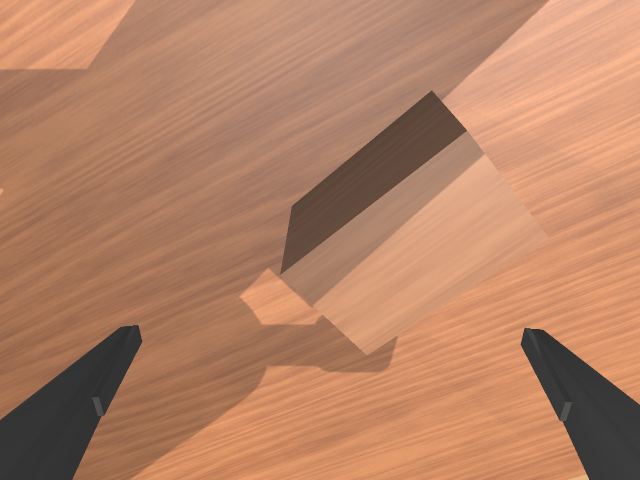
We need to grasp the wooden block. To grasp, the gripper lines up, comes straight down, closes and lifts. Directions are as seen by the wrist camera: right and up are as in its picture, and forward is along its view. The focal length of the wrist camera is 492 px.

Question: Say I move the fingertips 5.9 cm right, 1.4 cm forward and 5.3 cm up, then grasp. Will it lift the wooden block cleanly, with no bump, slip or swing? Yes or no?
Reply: No

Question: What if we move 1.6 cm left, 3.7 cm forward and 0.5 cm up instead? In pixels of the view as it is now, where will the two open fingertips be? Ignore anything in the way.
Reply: (133, 293) and (421, 295)

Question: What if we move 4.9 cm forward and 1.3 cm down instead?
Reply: (194, 343) and (460, 345)

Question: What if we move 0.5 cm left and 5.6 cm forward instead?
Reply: (186, 302) and (441, 304)

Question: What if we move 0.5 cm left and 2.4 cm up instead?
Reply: (120, 230) and (500, 232)

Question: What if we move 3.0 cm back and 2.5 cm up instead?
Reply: (78, 224) and (593, 226)

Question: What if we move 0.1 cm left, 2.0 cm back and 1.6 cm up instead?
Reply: (98, 272) and (556, 274)
